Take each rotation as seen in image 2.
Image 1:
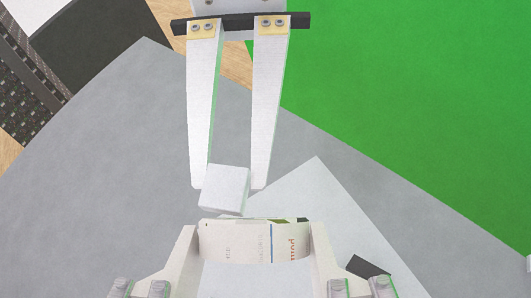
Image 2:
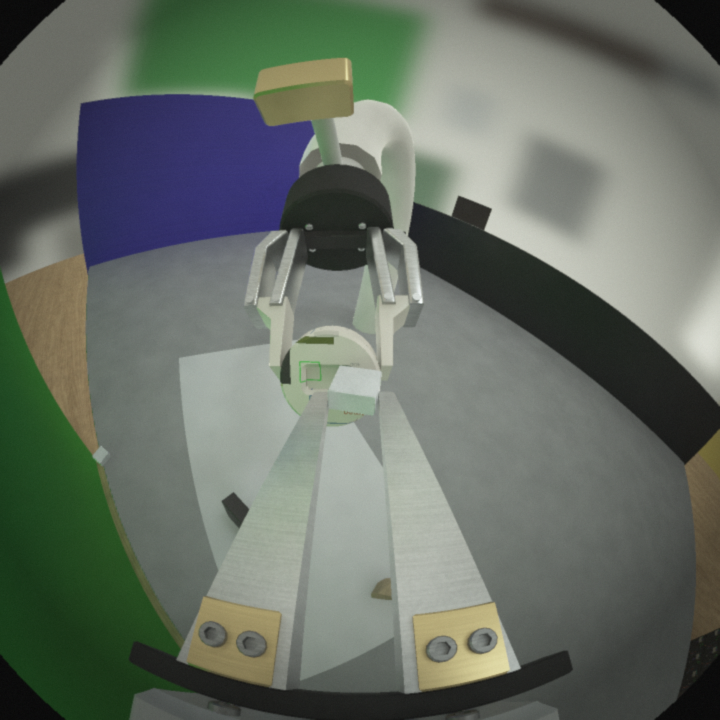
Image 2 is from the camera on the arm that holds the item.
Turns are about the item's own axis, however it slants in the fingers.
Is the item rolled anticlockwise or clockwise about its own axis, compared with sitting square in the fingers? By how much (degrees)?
3 deg clockwise
